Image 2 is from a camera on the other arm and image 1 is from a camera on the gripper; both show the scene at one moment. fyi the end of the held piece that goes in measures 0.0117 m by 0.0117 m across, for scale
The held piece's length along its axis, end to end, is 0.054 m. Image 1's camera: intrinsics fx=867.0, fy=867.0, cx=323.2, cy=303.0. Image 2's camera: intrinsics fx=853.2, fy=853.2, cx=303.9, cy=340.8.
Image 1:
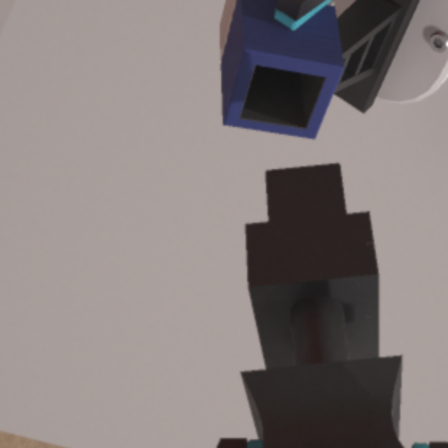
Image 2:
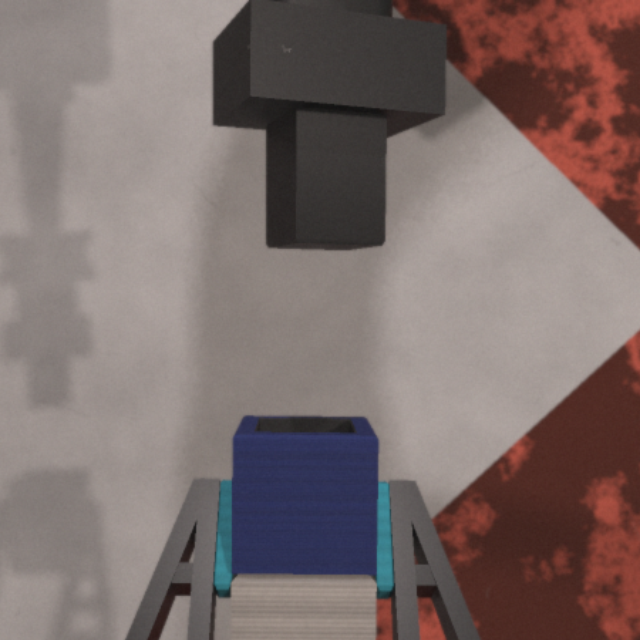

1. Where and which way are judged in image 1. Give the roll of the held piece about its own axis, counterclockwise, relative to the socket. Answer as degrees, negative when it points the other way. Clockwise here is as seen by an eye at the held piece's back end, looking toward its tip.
20
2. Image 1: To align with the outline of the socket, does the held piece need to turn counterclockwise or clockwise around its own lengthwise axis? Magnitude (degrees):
Clockwise, 20 degrees
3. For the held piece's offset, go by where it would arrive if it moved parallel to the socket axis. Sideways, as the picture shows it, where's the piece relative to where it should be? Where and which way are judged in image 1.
Too far right
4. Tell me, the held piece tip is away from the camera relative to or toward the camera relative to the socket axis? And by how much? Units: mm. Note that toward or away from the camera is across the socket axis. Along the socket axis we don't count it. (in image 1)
Toward, 1 mm
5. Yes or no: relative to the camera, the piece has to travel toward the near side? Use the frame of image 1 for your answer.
No
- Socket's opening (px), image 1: [281, 98]
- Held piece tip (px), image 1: [305, 190]
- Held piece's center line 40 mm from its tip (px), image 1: [327, 415]
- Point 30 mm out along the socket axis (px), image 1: [293, 231]
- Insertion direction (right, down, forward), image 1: [-0.09, -0.82, 0.56]
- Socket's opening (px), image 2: [305, 424]
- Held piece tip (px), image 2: [323, 247]
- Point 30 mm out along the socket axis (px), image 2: [307, 192]
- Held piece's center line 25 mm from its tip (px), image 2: [325, 46]
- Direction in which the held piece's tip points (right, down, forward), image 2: [-0.01, 1.00, 0.05]
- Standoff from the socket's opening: 23 mm
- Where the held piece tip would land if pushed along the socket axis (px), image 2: [321, 427]
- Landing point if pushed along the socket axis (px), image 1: [295, 91]
